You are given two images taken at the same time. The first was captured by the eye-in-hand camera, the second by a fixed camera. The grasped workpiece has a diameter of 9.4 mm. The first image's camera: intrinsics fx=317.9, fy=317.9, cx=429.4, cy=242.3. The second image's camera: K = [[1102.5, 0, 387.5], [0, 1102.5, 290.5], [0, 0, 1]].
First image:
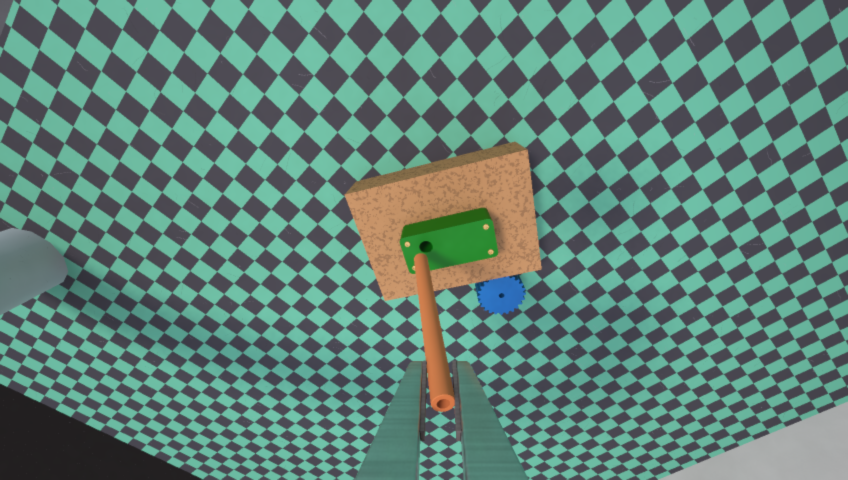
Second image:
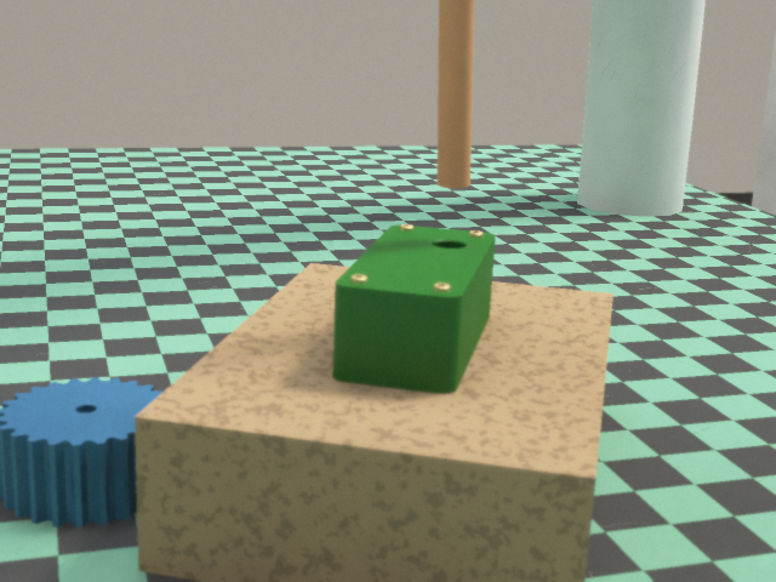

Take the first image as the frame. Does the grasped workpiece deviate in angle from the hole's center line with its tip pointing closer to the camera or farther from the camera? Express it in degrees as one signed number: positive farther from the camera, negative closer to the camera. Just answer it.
1
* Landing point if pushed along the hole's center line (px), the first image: x=421, y=248
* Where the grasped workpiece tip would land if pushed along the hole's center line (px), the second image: x=450, y=241
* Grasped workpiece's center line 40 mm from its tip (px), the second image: x=456, y=40

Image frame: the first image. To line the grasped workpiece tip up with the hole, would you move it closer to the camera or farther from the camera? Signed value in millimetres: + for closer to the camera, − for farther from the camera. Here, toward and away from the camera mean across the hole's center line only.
1.4

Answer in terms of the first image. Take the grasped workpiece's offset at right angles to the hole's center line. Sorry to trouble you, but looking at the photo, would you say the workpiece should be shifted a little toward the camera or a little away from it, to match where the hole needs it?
toward
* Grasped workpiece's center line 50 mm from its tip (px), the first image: x=427, y=301
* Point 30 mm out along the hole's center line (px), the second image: x=455, y=138
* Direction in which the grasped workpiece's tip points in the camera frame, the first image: [-0.10, -0.43, 0.90]
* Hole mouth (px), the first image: x=425, y=247
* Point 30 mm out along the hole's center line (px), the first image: x=424, y=267

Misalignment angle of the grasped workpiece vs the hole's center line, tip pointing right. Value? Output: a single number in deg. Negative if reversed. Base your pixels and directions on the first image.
-7

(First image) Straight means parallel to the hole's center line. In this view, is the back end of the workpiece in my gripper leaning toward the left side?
No
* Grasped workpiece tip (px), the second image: x=453, y=183
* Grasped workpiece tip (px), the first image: x=420, y=259
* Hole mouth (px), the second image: x=449, y=244
